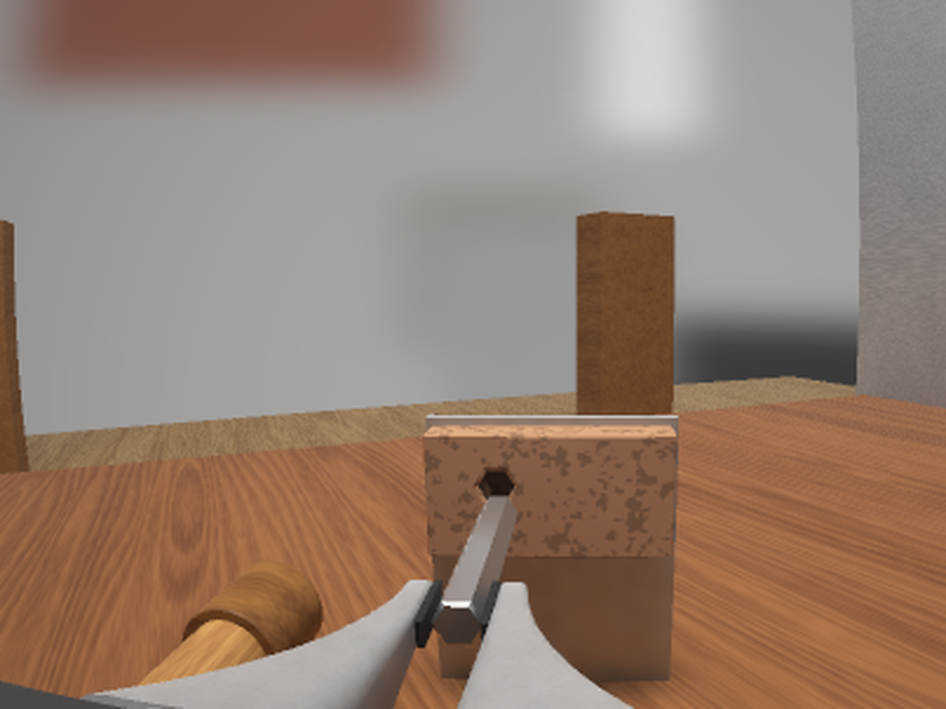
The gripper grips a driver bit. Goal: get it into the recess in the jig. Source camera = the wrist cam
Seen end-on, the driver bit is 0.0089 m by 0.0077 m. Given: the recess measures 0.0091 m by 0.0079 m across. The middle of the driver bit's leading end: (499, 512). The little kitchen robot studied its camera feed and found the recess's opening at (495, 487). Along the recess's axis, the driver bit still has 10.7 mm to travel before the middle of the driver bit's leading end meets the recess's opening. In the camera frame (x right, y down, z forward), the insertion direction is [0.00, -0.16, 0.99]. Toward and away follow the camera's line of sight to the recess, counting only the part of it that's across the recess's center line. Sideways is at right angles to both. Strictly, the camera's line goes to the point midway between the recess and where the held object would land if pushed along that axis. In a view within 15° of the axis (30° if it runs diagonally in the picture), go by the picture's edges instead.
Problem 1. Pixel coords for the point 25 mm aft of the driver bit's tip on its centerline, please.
(486, 548)
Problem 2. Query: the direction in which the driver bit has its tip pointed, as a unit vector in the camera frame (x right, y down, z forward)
[0.00, -0.15, 0.99]
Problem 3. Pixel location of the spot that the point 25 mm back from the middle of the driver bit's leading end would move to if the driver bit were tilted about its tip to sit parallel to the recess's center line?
(485, 548)
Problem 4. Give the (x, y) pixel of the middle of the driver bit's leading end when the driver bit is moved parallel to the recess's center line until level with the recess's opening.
(504, 499)
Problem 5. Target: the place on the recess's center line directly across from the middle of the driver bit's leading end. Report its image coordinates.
(490, 499)
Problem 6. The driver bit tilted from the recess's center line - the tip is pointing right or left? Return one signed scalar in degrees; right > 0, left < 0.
0
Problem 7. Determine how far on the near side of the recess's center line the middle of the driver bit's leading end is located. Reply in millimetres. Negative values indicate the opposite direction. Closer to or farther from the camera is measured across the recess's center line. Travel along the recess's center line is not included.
-2.2
